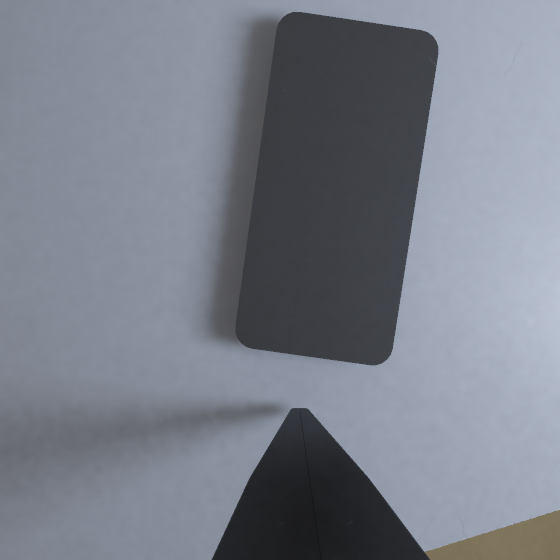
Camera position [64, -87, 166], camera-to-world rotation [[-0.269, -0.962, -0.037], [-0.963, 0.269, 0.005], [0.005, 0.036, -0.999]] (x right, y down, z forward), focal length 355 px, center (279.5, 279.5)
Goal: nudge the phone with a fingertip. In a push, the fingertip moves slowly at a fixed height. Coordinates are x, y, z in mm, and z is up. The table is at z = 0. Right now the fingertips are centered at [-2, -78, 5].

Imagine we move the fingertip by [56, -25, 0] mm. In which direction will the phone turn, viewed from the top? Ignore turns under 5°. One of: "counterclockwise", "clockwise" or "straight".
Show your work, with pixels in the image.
The push goes from [299, 411] to [319, 279].
In the image, it goes mostly up.
The center of mass is at [334, 193].
The push's line passes through the center of mass.
Pushing up, through the center of mass, slides it with almost no turn.
Answer: straight

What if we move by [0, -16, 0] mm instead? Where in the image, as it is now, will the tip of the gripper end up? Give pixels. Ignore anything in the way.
[332, 402]

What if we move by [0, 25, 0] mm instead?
[246, 426]

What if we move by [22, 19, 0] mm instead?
[246, 377]
